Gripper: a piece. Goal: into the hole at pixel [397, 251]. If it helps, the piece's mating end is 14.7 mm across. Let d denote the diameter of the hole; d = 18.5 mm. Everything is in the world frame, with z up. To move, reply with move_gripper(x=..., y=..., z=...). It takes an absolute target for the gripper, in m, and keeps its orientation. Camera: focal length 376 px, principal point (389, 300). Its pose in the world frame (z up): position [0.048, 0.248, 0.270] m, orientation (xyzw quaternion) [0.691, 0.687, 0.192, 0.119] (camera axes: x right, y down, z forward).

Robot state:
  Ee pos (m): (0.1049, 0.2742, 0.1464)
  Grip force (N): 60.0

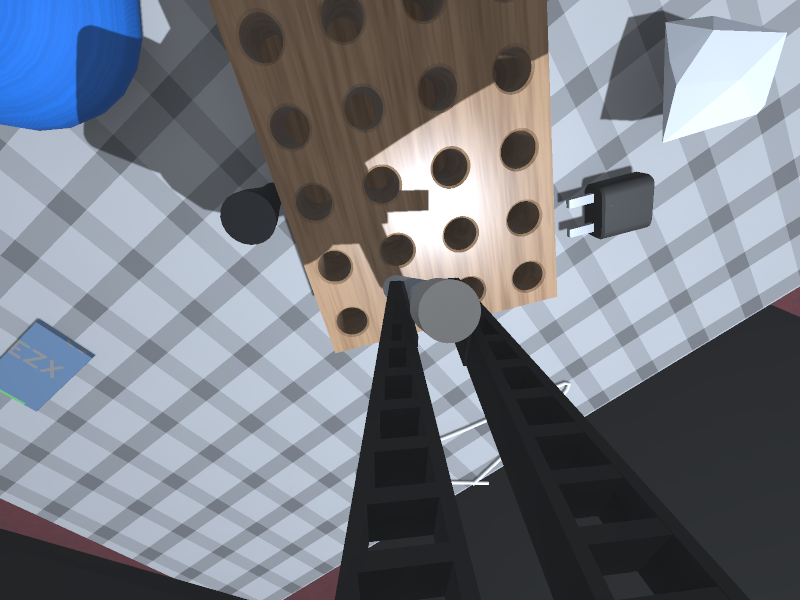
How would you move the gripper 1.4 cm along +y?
move_gripper(x=0.1049, y=0.2882, z=0.1464)
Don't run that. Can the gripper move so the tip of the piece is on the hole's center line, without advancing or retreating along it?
move_gripper(x=0.0858, y=0.2756, z=0.1464)
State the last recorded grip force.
60.0 N
